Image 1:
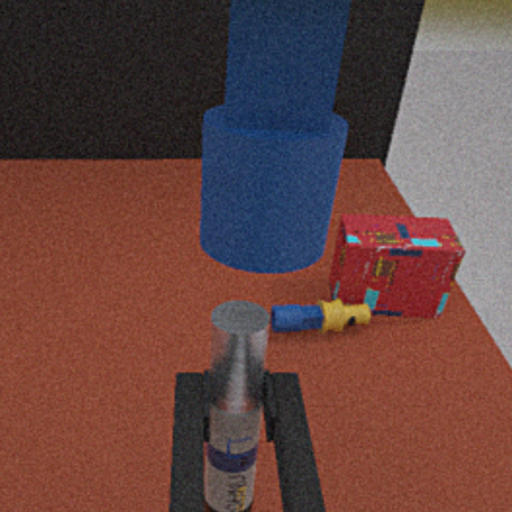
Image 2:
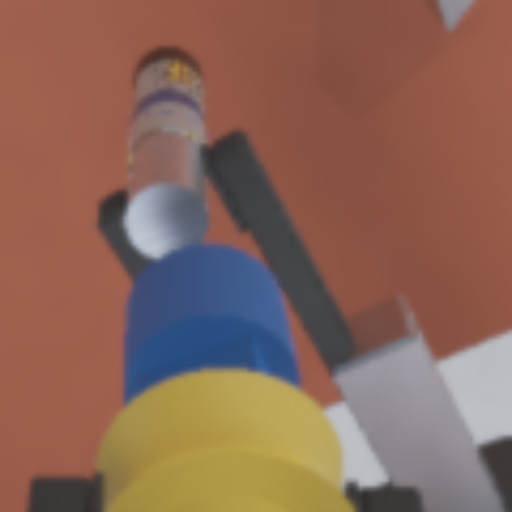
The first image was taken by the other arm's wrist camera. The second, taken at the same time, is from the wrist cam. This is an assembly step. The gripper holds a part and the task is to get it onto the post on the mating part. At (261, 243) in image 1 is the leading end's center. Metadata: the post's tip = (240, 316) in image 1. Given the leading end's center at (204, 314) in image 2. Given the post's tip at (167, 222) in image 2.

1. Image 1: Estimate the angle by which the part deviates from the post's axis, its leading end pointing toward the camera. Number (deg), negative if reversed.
1
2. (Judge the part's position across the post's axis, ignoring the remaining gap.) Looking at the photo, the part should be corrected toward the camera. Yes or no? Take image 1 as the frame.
No
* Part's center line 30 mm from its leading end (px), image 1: (281, 56)
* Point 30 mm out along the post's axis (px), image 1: (249, 180)
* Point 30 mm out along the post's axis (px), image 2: (167, 314)
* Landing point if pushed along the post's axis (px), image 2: (201, 251)
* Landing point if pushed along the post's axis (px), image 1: (253, 335)
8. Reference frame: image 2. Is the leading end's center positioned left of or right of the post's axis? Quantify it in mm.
Right, 5 mm
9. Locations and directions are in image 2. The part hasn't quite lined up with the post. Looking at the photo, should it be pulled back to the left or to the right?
It should be pulled back to the left.
